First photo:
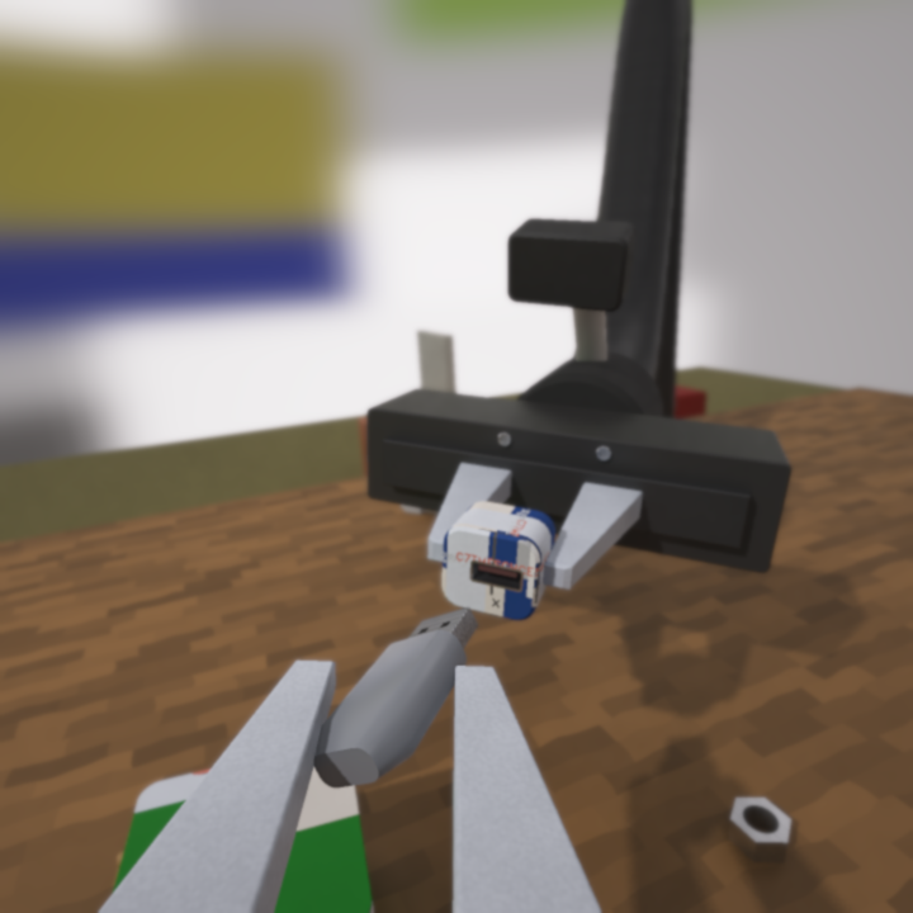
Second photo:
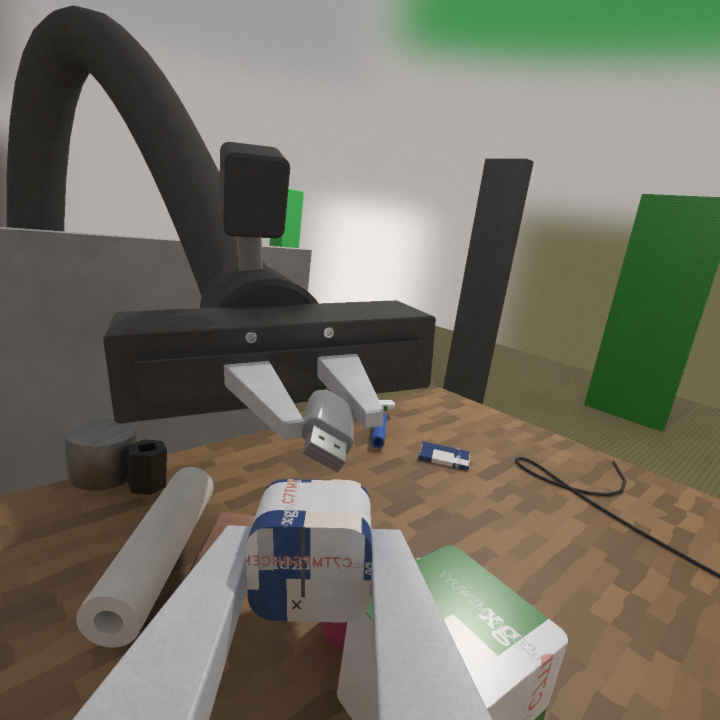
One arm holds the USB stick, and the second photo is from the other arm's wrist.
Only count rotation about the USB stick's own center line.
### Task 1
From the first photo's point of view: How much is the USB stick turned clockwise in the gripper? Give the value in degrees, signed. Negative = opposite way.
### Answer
-30

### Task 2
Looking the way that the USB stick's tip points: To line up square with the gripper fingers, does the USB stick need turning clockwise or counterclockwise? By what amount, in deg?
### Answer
30° clockwise

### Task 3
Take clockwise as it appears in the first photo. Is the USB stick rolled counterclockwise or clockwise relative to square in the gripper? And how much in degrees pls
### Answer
30° counterclockwise

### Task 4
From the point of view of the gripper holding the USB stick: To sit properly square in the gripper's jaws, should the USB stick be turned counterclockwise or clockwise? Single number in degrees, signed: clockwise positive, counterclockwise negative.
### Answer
30
